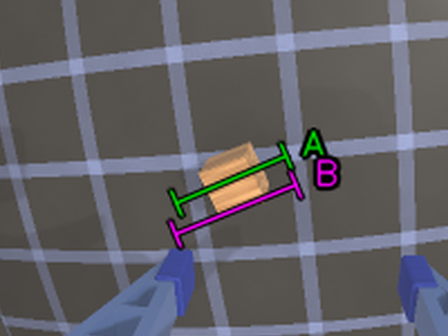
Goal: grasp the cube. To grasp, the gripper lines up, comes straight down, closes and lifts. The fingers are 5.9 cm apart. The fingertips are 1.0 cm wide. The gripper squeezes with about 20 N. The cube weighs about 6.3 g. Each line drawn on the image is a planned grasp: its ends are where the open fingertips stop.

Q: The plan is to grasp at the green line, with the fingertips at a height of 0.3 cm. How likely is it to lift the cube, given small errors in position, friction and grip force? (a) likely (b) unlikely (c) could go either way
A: a
